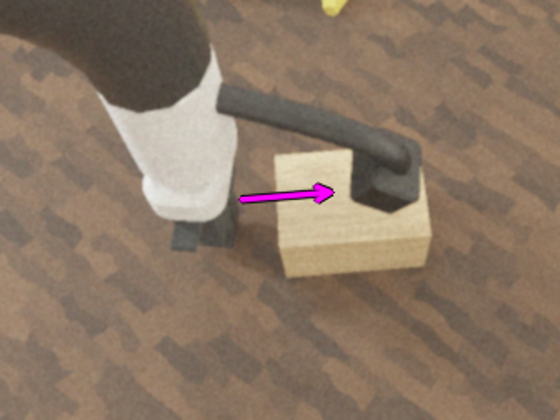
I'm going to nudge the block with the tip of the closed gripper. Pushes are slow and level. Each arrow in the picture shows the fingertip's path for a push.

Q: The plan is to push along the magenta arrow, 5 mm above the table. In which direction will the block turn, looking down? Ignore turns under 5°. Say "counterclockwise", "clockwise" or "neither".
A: clockwise
